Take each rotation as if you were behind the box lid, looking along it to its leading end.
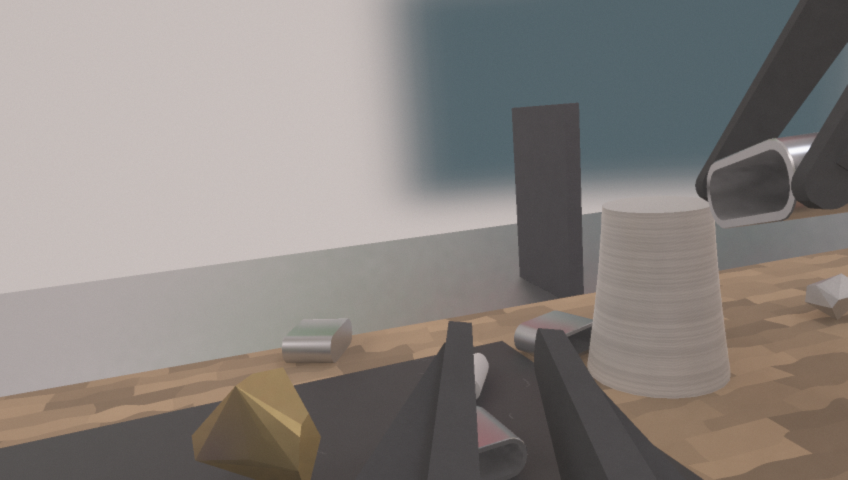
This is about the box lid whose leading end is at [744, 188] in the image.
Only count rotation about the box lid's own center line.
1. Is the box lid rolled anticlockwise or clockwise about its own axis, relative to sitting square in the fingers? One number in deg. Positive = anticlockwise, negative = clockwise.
-7
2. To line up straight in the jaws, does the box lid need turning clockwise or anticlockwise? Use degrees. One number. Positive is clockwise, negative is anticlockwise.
-7
